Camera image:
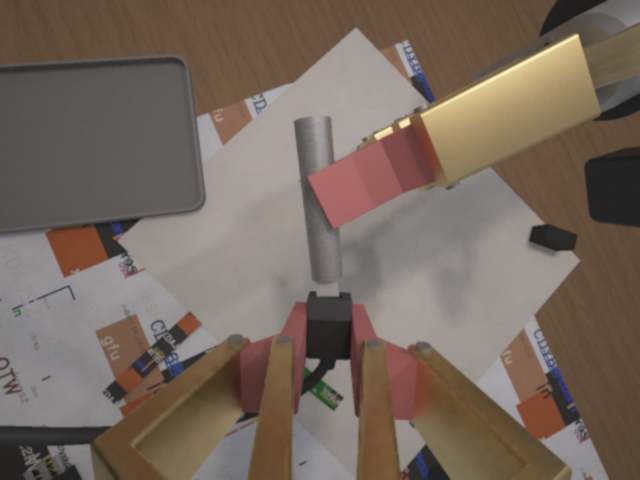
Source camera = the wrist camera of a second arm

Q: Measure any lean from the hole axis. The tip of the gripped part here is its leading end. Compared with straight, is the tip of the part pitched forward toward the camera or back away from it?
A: The tip is pitched back away from the camera.

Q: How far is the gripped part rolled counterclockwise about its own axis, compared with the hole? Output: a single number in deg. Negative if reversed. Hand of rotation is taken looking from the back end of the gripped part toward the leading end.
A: -10

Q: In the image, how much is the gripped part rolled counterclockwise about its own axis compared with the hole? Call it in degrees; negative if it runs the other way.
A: -10
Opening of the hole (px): (329, 295)
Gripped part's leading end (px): (329, 294)
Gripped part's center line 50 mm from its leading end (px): (317, 167)
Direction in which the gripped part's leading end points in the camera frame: [0.10, 0.98, 0.15]
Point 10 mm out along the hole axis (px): (330, 271)

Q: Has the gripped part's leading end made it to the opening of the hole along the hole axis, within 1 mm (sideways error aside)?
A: Yes
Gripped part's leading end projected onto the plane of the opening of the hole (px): (329, 296)
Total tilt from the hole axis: 8 degrees
